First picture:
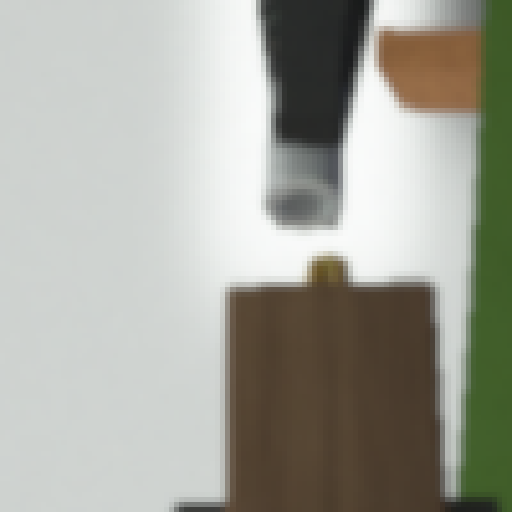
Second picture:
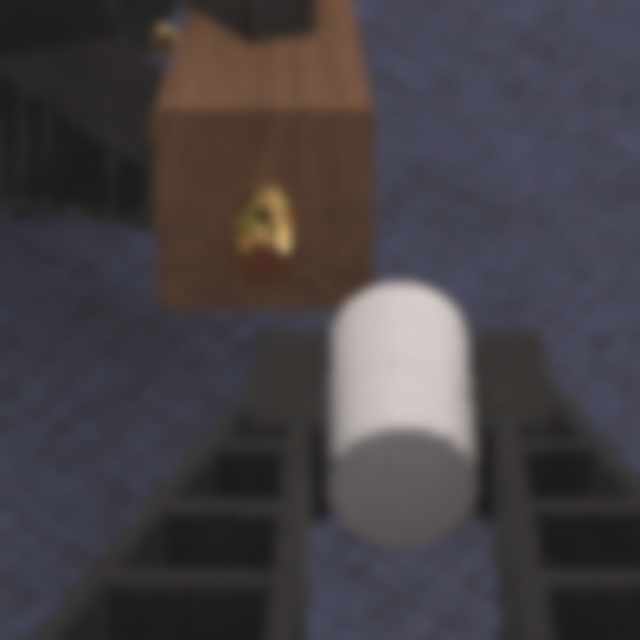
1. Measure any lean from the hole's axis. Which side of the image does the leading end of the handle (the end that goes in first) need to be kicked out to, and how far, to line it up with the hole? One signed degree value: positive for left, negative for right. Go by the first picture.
-2.0°
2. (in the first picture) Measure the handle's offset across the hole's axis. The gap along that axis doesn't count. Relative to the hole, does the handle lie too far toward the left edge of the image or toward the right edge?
It lies too far toward the right edge.
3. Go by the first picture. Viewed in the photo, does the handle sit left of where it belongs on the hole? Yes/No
No
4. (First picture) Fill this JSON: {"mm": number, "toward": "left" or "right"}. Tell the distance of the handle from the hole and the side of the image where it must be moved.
{"mm": 3.5, "toward": "left"}
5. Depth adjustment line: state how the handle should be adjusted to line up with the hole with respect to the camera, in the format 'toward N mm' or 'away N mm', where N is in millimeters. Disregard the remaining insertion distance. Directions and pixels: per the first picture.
away 14.1 mm
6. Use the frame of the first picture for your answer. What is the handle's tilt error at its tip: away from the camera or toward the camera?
The tip is off by 2.2° away from the camera.
